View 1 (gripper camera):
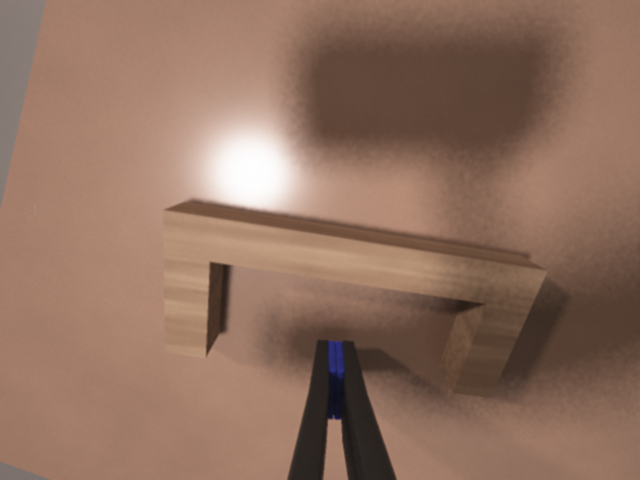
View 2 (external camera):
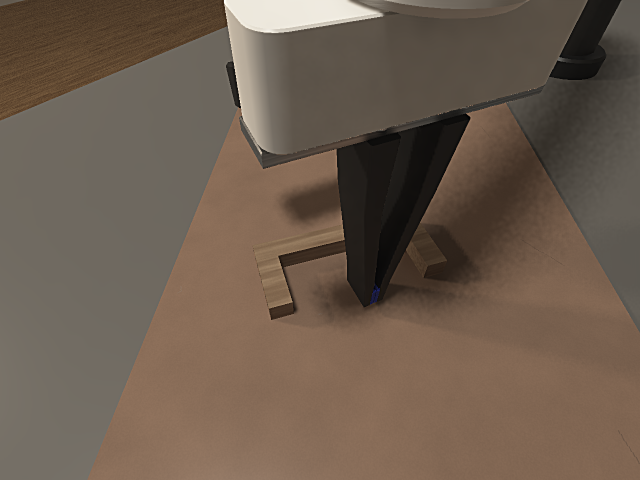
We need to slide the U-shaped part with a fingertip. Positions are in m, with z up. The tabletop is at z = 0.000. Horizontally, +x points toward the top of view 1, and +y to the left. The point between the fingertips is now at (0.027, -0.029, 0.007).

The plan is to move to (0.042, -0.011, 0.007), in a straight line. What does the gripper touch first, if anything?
Nothing
